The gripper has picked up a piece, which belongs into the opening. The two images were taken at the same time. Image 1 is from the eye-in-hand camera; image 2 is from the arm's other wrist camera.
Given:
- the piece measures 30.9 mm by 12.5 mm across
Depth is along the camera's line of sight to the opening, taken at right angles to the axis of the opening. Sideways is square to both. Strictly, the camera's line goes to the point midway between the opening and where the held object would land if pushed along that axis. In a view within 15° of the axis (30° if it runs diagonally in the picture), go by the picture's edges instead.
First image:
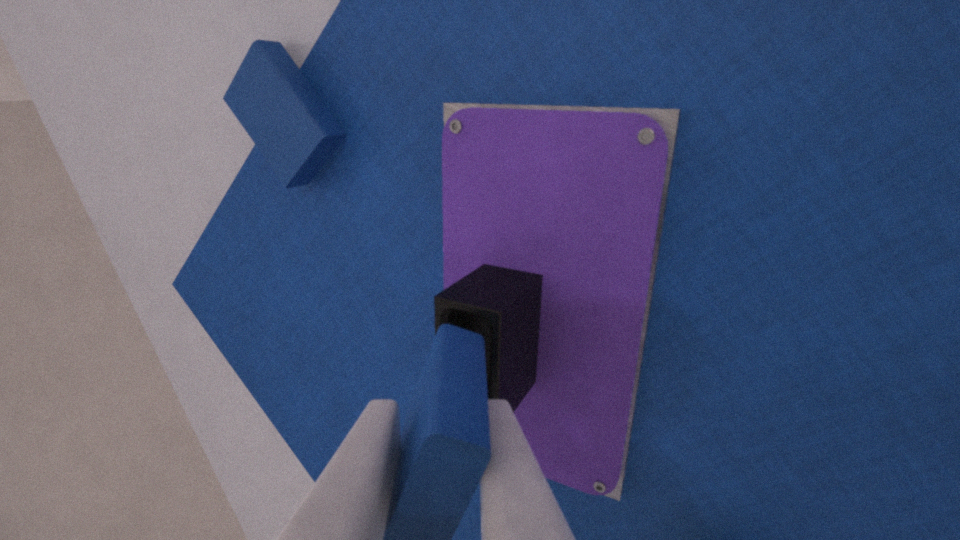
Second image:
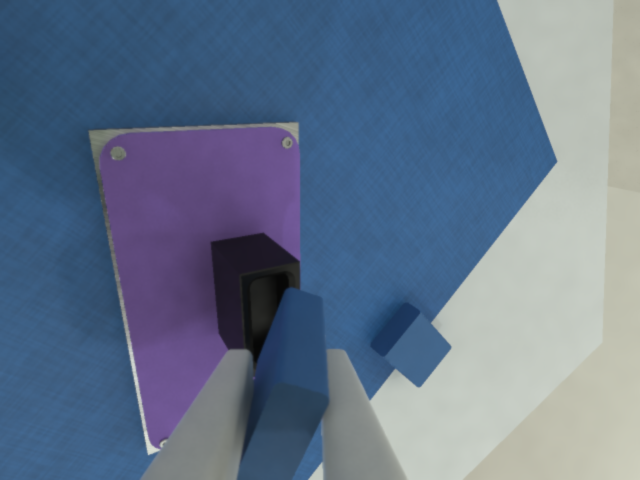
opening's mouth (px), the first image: (465, 367)
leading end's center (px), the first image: (444, 377)
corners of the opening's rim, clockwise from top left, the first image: (444, 311), (488, 321), (485, 421), (445, 407)
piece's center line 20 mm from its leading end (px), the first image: (440, 426)
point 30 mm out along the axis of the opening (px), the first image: (401, 429)
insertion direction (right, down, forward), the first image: [0.46, -0.31, 0.83]
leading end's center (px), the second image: (289, 333)
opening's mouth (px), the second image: (273, 322)
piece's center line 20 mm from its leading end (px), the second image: (286, 375)
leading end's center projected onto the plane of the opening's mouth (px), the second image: (279, 321)
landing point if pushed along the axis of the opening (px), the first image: (458, 363)
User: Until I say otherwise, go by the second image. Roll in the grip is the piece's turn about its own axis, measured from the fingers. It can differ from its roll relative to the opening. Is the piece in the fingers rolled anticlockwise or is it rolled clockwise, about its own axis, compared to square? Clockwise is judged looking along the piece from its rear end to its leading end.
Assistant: clockwise
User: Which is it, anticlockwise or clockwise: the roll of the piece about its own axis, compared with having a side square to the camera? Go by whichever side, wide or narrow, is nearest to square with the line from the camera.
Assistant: clockwise
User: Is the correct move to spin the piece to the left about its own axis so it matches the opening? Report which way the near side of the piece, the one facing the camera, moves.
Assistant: yes
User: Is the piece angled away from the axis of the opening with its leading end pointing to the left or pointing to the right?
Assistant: right
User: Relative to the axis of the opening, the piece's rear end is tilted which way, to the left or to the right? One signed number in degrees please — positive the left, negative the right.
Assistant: +24
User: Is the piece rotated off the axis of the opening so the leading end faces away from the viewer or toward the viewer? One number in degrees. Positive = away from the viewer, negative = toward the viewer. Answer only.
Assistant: +16
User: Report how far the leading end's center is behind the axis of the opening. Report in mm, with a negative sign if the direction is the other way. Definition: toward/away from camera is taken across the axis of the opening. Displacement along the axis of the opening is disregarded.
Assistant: +2
